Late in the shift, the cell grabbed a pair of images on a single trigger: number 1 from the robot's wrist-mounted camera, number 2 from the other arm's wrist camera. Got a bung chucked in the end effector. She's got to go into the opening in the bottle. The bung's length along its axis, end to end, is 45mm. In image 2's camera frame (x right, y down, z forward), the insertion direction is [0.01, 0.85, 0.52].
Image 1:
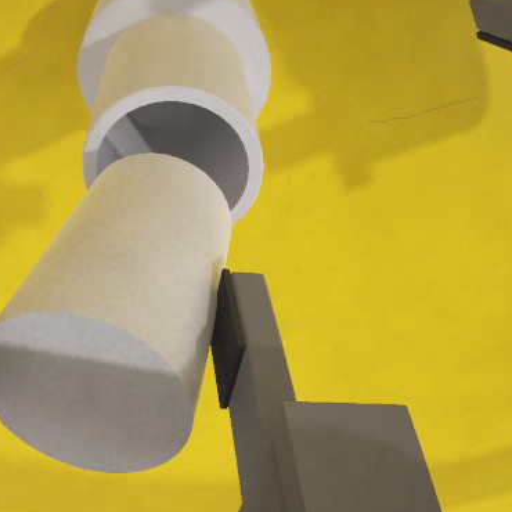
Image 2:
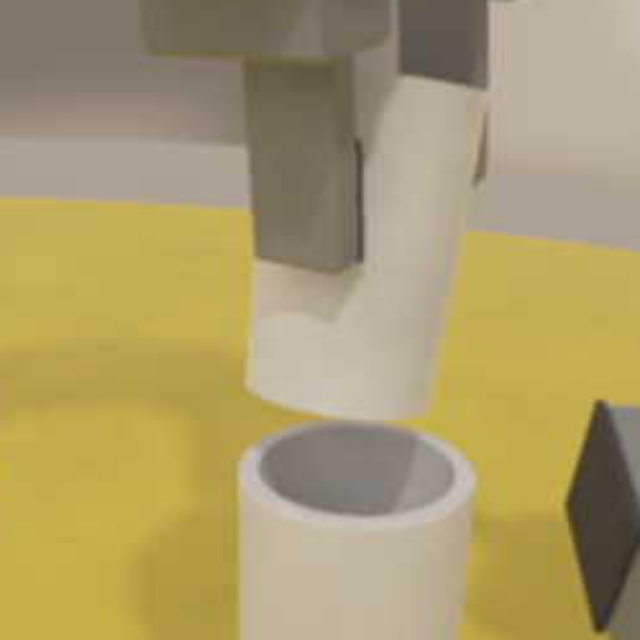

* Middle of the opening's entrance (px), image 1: [172, 170]
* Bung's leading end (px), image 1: [158, 219]
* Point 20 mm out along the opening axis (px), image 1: [170, 231]
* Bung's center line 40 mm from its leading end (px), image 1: [90, 375]
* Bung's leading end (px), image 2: [337, 393]
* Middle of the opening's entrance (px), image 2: [357, 468]
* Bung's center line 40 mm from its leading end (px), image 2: [374, 110]
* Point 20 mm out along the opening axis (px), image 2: [363, 335]
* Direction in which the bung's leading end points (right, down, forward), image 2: [-0.11, 0.92, 0.38]
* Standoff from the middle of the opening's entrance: 9.8 mm
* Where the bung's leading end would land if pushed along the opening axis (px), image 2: [335, 455]
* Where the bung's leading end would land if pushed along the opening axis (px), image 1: [160, 190]
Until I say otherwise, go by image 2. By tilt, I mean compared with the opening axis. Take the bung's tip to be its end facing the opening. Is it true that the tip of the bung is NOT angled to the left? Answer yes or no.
no
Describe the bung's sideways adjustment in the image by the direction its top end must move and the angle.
Left, 5°
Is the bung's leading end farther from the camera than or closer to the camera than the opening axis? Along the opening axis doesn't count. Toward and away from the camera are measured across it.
Farther
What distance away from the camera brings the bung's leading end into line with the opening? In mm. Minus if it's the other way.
-3.8
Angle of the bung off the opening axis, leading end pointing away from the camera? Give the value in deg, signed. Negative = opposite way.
-10
